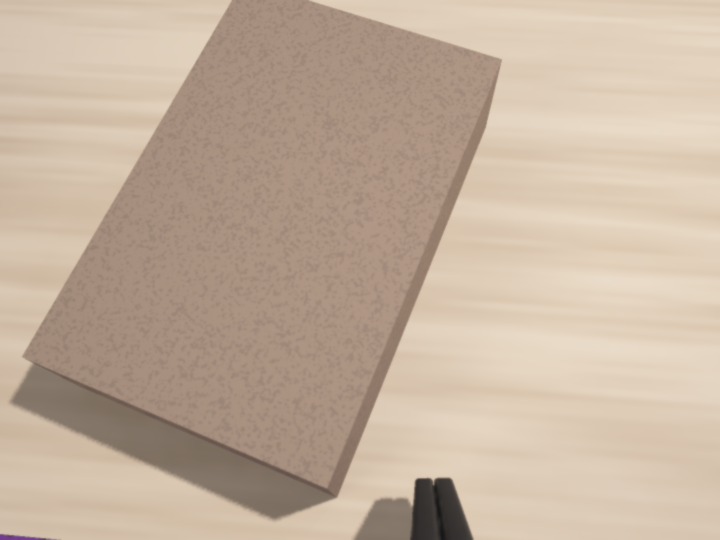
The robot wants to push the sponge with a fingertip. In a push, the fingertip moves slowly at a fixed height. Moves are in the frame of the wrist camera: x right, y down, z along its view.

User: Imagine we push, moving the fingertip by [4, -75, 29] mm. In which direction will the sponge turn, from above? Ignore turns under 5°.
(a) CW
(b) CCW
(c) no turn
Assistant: b
